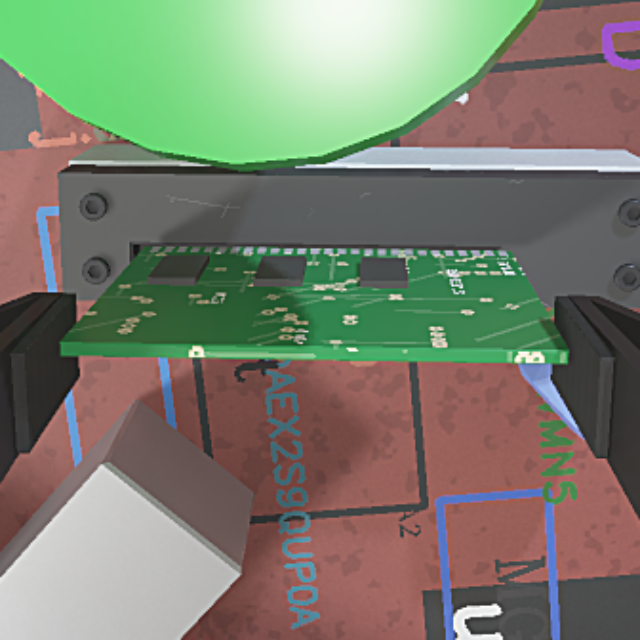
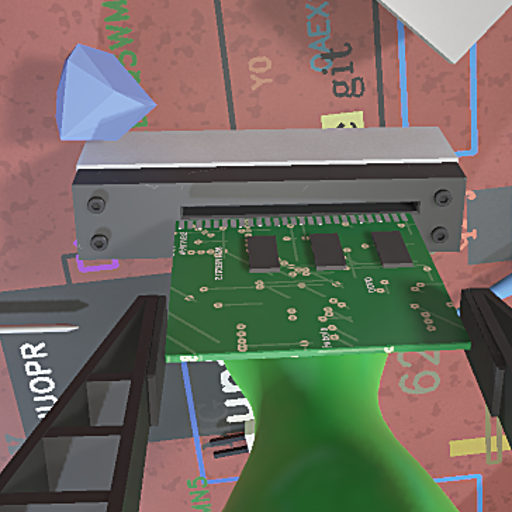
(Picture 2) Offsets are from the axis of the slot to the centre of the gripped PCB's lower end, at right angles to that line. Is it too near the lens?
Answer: No

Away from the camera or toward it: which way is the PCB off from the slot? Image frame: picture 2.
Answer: away

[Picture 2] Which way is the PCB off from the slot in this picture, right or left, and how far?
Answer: Left, 2 mm
